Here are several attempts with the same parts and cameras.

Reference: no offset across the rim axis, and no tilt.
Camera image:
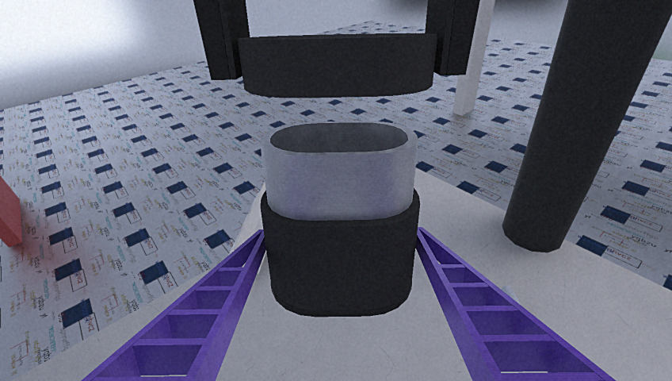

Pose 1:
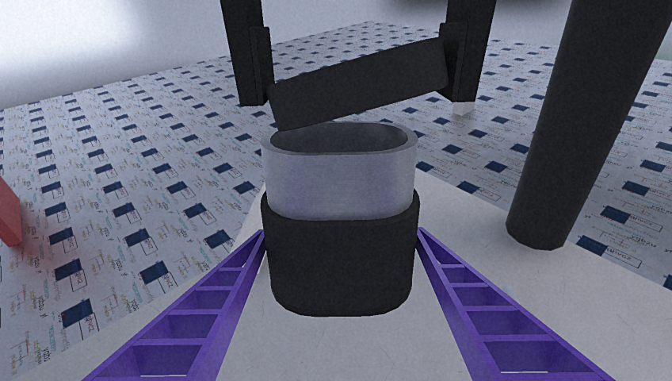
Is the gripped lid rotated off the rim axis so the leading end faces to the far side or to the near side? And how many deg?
9.6 degrees to the near side
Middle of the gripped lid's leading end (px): (360, 107)

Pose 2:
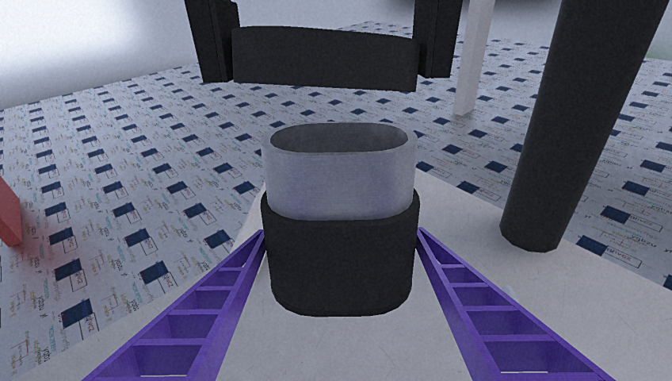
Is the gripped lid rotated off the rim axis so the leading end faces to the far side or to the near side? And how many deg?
9.1 degrees to the near side
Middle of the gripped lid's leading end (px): (325, 87)

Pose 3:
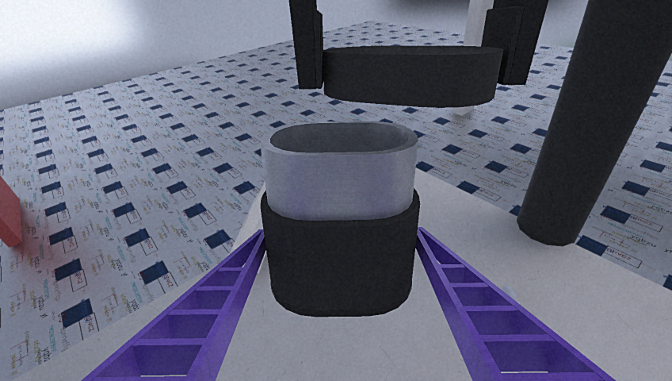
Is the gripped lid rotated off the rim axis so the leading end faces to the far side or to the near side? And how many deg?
0.0 degrees
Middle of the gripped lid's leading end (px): (404, 92)

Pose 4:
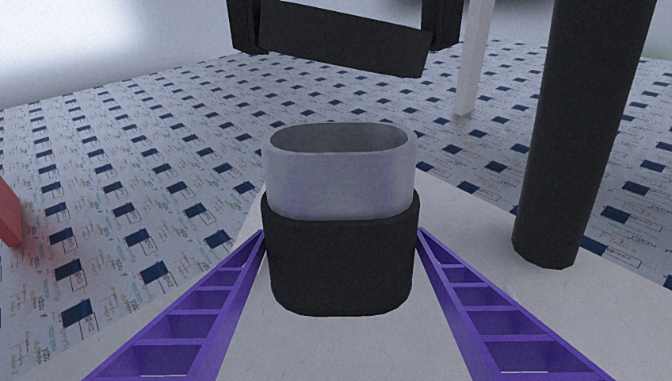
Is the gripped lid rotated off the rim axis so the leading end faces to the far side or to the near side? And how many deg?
0.5 degrees to the near side
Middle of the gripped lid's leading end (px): (340, 60)
